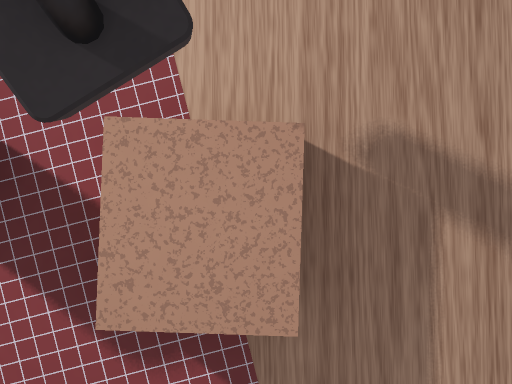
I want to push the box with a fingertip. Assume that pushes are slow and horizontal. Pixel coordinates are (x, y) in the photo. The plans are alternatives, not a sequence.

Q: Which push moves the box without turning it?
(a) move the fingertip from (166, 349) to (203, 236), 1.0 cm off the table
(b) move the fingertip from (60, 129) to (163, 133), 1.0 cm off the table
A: (a)

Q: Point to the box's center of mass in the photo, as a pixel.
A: (205, 223)
